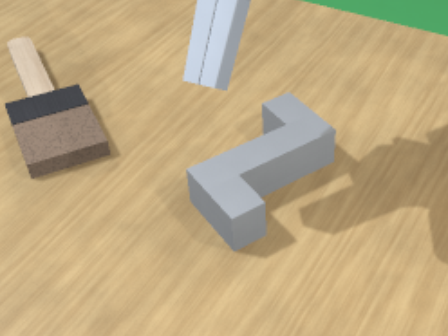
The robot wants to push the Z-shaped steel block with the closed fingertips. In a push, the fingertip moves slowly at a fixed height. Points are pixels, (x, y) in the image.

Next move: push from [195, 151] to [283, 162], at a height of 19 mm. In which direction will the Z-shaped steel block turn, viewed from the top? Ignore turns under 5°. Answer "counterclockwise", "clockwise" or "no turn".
counterclockwise
